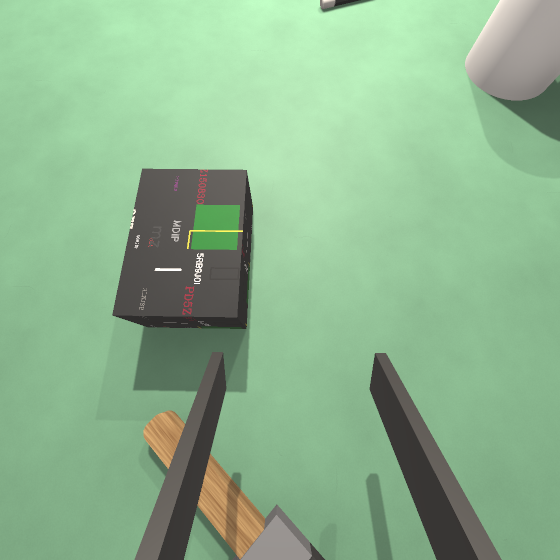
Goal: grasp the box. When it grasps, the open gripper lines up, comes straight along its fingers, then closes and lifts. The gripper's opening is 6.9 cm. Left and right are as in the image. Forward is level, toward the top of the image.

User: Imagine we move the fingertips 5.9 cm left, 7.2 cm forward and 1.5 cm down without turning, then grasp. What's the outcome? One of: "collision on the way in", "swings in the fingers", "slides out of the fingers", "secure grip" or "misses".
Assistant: collision on the way in

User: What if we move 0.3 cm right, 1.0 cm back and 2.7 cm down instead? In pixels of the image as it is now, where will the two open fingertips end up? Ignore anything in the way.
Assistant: (237, 388) and (362, 389)

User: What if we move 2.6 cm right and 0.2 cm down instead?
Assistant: (279, 369) and (424, 370)

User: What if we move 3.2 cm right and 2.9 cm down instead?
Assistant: (290, 370) and (412, 370)

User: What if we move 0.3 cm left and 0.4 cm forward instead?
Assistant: (219, 360) and (364, 361)

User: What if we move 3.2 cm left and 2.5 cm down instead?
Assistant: (176, 369) and (300, 370)

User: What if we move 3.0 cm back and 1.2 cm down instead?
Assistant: (226, 435) and (369, 436)

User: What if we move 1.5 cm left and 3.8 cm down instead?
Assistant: (212, 370) and (327, 370)

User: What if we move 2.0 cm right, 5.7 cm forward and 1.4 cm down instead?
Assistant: (269, 267) and (388, 267)
